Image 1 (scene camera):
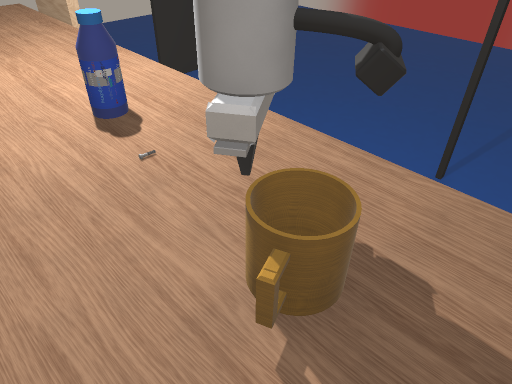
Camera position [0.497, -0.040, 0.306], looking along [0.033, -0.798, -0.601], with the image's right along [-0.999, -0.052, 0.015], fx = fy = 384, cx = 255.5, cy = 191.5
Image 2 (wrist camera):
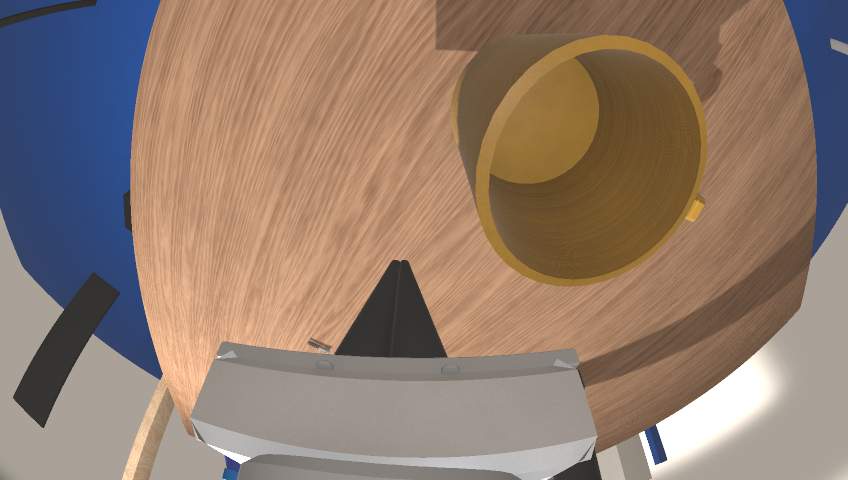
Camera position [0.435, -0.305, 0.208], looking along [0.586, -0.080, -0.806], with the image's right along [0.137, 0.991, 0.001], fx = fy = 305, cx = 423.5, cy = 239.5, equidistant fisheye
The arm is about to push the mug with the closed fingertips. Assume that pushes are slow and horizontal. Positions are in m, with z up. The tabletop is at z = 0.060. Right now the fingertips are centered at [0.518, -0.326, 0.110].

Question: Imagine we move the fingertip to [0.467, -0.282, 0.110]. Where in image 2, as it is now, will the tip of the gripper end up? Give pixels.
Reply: [504, 138]

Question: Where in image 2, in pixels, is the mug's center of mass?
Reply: [567, 137]

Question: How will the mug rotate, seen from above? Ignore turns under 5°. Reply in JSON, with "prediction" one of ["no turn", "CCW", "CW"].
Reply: {"prediction": "CW"}

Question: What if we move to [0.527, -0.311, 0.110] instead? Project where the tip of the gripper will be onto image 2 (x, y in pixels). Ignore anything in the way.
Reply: [436, 277]

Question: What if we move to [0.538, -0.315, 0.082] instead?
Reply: [429, 257]
